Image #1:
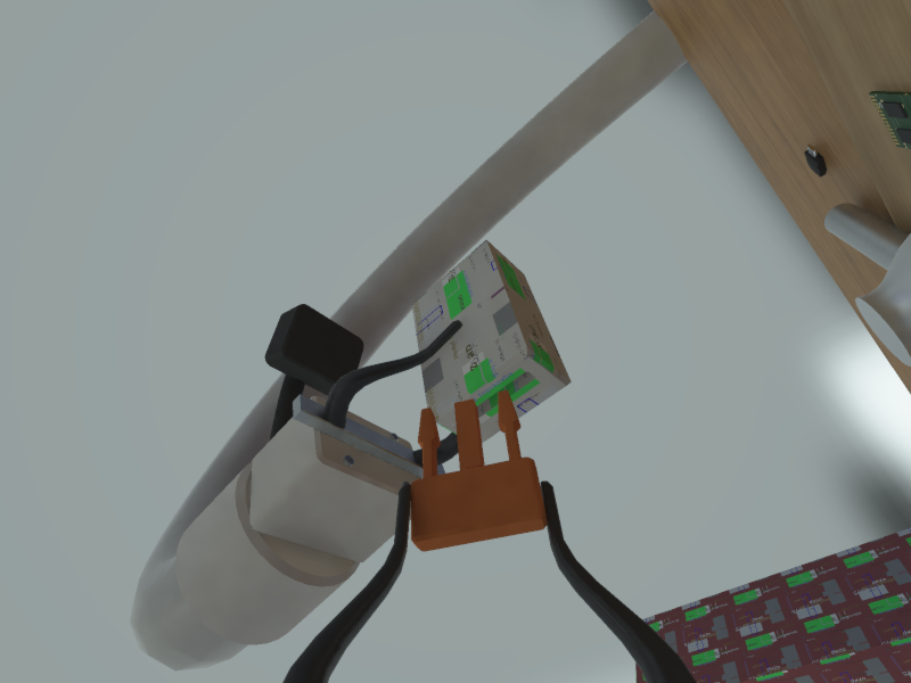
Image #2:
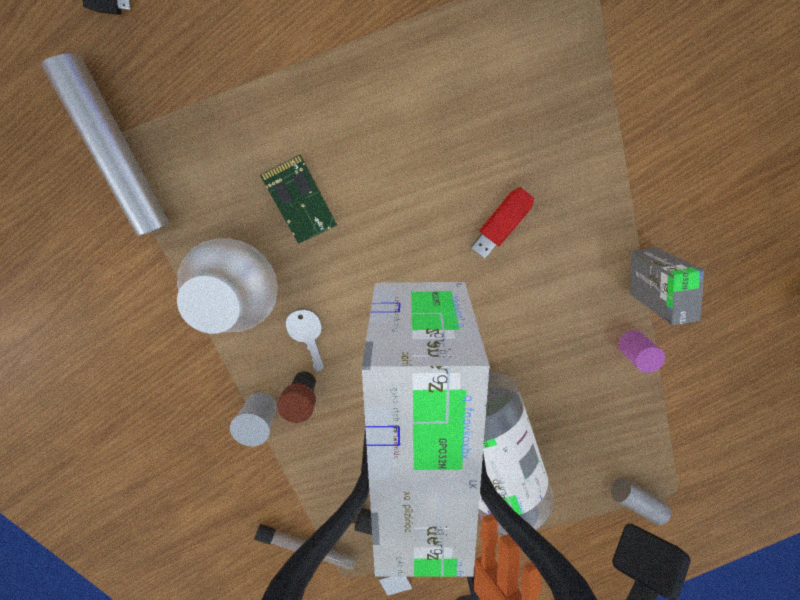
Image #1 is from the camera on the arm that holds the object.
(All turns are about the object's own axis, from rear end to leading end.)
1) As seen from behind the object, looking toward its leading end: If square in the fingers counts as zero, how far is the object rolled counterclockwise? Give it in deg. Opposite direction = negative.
14
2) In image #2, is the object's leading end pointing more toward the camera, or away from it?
Toward
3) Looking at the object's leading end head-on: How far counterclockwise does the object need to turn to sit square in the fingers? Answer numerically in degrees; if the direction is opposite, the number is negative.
14
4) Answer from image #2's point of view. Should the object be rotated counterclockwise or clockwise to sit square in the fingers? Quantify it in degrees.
Counterclockwise, 14°
